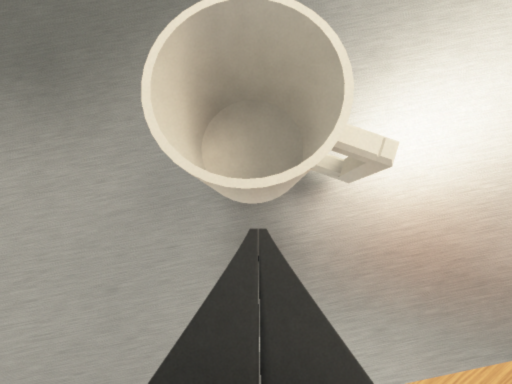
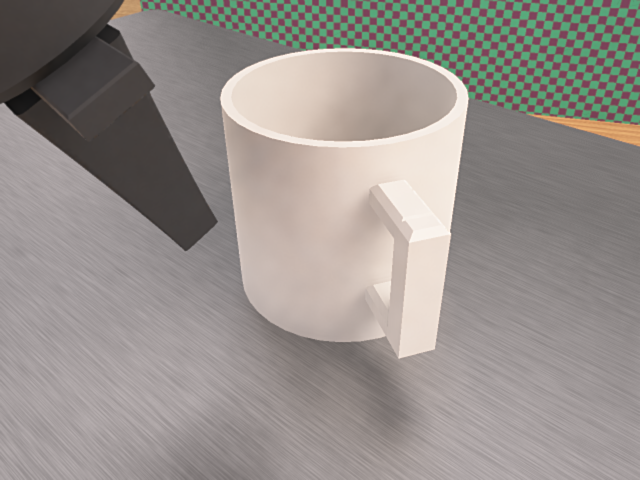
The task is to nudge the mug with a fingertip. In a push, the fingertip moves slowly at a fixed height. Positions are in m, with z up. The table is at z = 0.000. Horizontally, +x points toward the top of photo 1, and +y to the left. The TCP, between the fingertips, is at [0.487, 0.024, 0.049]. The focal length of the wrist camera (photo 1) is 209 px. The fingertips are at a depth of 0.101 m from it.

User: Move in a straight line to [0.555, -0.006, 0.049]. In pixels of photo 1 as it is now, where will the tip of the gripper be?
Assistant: [316, 105]

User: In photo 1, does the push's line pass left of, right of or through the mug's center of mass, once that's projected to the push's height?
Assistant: Right of it

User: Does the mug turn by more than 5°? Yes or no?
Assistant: Yes
